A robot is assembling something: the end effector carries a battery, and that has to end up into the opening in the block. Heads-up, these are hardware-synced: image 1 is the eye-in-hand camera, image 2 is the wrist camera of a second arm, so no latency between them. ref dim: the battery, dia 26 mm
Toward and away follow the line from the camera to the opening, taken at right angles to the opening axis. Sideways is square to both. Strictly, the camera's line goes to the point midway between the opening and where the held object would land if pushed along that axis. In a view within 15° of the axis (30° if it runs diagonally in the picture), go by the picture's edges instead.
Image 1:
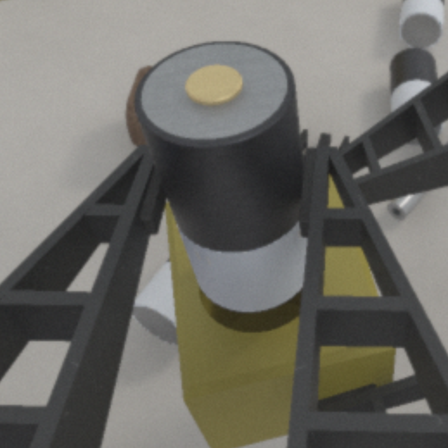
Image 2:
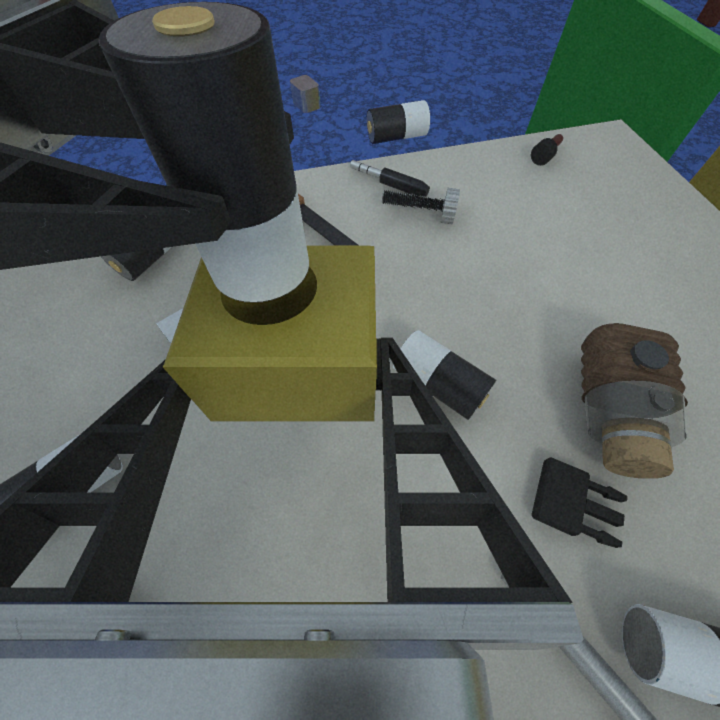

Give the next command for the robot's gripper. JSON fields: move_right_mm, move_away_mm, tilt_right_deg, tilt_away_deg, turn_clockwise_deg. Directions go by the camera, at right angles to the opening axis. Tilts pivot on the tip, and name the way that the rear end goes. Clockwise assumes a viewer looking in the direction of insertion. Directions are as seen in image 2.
{"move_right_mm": 0.4, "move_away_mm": -0.1, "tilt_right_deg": 0, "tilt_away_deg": 0, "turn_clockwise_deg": 0}
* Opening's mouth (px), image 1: [258, 279]
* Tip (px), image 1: [254, 261]
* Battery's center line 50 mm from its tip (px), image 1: [214, 88]
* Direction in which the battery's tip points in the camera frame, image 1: [0.01, 0.63, 0.78]
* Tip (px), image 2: [261, 266]
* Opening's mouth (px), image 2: [269, 287]
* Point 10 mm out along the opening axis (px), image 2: [261, 260]
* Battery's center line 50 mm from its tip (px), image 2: [185, 26]
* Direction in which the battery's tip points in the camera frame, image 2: [0.00, 0.53, 0.85]
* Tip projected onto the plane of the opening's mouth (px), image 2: [267, 287]
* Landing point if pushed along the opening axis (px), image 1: [259, 280]
